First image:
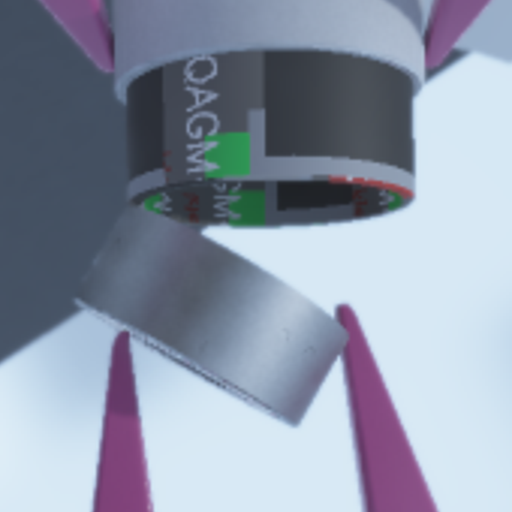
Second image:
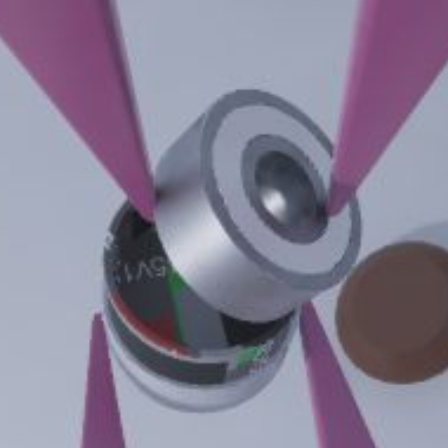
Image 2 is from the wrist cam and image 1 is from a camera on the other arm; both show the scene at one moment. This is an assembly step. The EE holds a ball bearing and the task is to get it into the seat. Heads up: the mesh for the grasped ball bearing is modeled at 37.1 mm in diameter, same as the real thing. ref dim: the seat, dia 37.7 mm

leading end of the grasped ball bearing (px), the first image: (237, 275)
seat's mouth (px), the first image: (272, 206)
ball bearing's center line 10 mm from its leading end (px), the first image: (202, 335)
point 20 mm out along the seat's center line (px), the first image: (274, 345)
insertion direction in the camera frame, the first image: [-0.02, -1.00, 0.00]
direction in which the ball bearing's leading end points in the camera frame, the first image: [0.49, -0.87, 0.05]
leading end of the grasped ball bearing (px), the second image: (236, 228)
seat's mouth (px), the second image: (206, 260)
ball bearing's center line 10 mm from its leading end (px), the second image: (269, 202)
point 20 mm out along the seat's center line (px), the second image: (213, 206)
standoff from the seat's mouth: 9.7 mm
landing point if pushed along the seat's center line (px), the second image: (231, 253)
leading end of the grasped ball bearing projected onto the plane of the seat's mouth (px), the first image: (235, 208)
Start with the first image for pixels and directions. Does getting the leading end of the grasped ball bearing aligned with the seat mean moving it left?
no
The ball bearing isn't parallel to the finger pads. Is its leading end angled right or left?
right
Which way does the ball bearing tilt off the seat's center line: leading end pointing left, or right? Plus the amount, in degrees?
right, 31 degrees
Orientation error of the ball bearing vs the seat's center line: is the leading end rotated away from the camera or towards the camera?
away
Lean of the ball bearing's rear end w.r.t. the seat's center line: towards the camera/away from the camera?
towards
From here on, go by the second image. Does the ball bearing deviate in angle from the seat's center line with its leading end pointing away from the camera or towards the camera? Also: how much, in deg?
towards, 8 degrees
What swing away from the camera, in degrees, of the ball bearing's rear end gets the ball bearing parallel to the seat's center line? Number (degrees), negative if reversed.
-8
